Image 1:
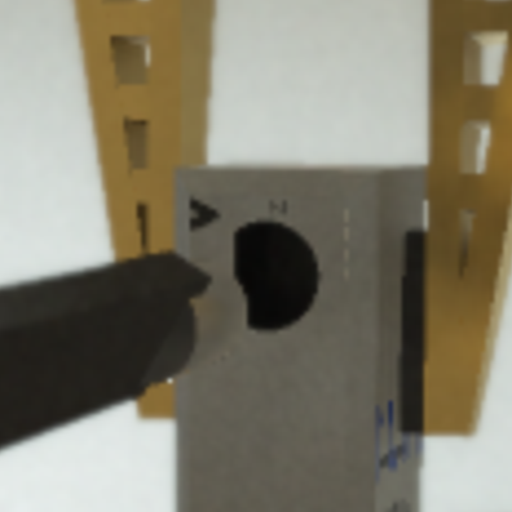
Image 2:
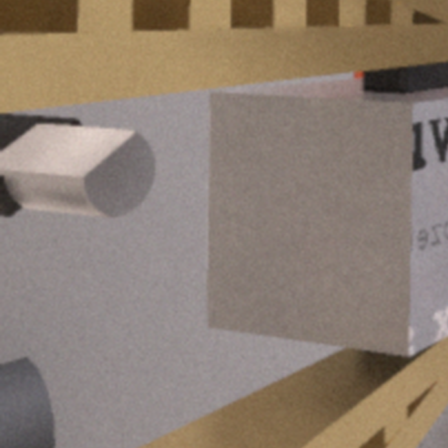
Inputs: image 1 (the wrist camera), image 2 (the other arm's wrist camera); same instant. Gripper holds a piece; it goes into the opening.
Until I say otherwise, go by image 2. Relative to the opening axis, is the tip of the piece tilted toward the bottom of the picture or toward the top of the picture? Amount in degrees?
0.0°
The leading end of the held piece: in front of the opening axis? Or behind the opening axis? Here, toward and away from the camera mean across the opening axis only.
Behind
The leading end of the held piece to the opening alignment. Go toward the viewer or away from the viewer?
Toward
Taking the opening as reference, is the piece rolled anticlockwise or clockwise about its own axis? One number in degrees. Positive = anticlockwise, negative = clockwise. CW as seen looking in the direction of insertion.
-31.4
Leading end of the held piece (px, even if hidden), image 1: [198, 311]
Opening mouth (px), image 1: [266, 276]
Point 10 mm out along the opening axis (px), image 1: [230, 285]
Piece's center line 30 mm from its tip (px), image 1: [48, 356]
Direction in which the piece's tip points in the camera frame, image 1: [0.31, -0.04, 0.95]
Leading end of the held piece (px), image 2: [121, 173]
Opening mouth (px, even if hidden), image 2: [269, 188]
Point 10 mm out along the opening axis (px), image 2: [178, 180]
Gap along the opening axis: 18 mm
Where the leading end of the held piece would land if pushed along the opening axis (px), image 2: [279, 187]
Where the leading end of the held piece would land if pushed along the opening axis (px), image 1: [266, 292]
